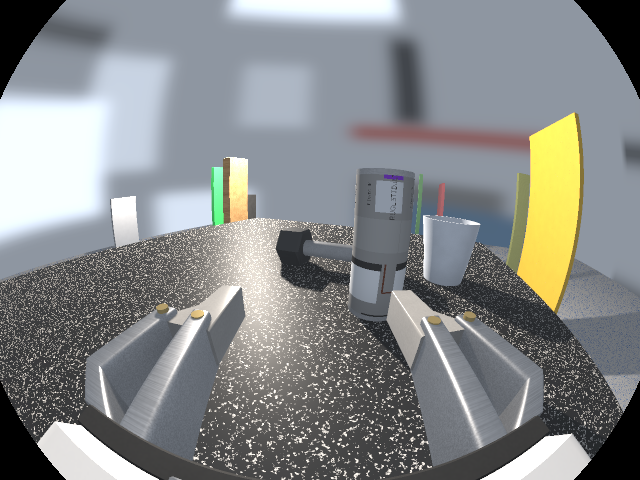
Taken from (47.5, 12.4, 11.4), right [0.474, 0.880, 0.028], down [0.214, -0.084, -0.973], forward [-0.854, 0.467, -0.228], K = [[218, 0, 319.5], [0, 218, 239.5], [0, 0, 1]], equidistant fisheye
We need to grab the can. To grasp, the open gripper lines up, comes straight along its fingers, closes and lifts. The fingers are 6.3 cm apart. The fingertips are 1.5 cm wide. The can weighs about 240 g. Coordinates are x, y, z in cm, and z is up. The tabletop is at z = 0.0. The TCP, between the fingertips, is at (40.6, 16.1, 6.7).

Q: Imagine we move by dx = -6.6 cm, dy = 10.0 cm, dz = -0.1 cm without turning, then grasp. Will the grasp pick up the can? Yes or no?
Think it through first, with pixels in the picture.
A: Open fingertips: (346, 246) and (412, 247)
Their height above the table: 6.6 cm
Way in: clear.
The fingers overlap it by 2.0 cm from their tips.
Width at the pads: 5.0 cm
Once gripped, the pads press on it about 15° from head-on.
Weight: about 240 g
Center of mass: (380, 244)
The pads can hold that.
Answer: Yes
